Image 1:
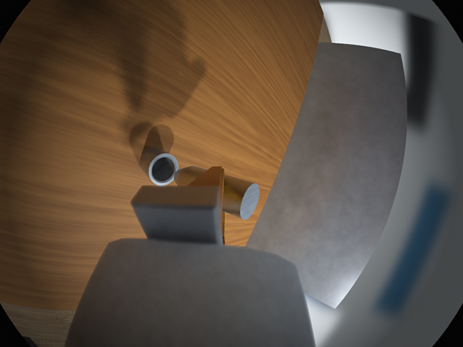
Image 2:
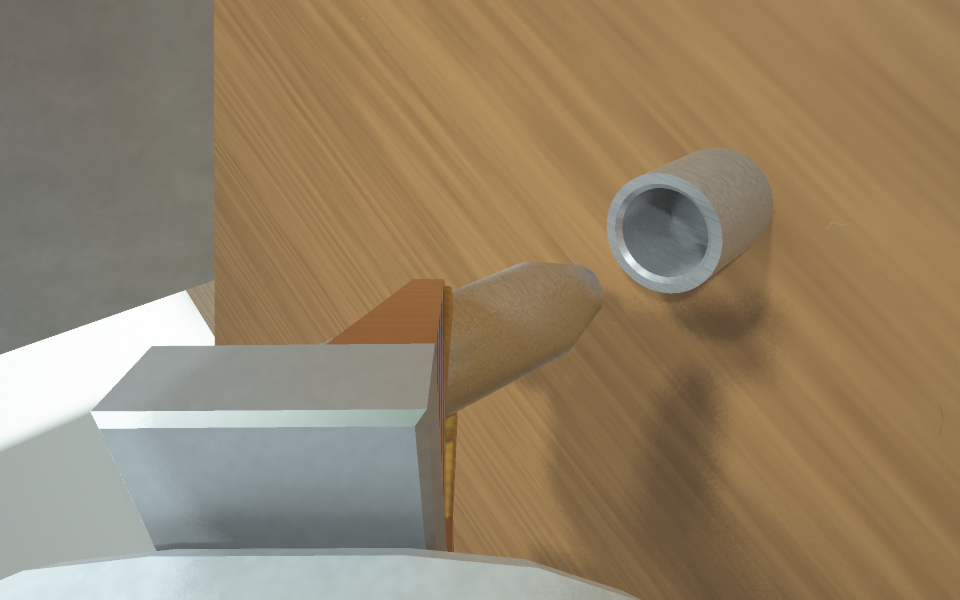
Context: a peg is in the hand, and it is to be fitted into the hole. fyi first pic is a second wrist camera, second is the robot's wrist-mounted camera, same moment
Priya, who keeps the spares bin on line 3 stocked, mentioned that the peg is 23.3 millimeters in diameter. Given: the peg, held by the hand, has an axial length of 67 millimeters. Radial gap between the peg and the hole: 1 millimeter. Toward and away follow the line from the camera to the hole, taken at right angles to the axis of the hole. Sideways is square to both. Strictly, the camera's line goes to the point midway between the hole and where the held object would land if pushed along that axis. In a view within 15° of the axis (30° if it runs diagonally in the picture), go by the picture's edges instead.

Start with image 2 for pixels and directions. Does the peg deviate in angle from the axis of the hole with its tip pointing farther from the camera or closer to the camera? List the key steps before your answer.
Tip at (583, 289)
30 mm back along its center line: (483, 336)
If it were straight, that would be at (498, 341)
The difference has a component of 11.9 px farther from the camera
At about 2.75 px/mm, that's 11.9 / 2.75 = 4.3 mm
Its rear end leans asin(4.3 / 30) = 8° that way, so its tip points closer to the camera
Final answer: Closer

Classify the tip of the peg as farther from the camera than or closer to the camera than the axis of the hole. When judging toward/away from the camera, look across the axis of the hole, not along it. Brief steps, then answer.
Image 2: tip at (583, 289), hole at (659, 235)
Image 1: tip at (179, 176), hole at (164, 169)
Let g be the gap along the axis, d the offset away from image 2's camera, and s the offset downward in image 2
s ≈ 2.0 mm
In image 2 it looks 21.2 mm out along the axis: 0.56 g + 0.83 d - 0.01 s = 21.2
In image 1 it looks -3.6 mm across the axis (down is positive): -0.99 d + 0.15 s = -3.6
Solving: g = 32.1 mm, d = 3.9 mm
Final answer: Farther

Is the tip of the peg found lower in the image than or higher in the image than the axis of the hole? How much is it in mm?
Lower, 2.0 mm

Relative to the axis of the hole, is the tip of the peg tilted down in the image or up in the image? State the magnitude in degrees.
Down, 5 degrees
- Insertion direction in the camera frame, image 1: [-0.71, -0.32, 0.63]
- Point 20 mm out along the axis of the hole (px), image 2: (618, 259)
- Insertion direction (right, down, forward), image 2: [0.71, -0.37, 0.59]
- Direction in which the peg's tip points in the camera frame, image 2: [0.82, -0.35, 0.46]
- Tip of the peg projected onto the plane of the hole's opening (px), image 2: (652, 247)
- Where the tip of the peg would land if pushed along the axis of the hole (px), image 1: (164, 165)
